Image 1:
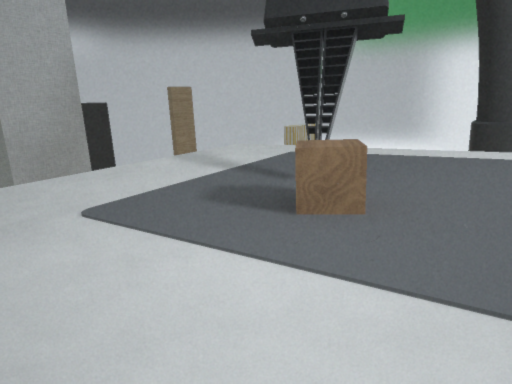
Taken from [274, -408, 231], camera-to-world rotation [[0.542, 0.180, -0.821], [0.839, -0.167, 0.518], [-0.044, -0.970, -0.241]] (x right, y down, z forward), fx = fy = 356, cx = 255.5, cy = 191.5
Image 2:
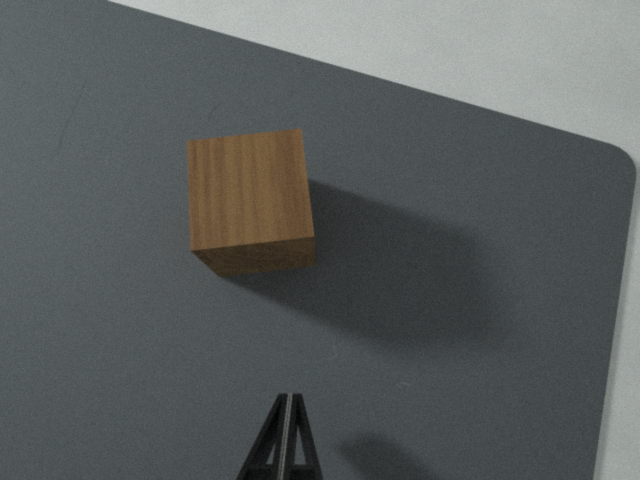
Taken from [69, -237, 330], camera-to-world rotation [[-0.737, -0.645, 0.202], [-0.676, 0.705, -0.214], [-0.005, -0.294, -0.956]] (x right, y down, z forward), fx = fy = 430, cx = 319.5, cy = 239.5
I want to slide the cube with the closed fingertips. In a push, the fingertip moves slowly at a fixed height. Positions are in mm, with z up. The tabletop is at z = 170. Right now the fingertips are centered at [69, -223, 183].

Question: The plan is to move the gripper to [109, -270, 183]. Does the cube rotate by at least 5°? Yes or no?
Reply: Yes

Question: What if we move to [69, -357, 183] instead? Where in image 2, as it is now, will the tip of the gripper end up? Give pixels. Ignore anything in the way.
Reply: [530, 133]

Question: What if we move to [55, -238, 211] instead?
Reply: [363, 409]
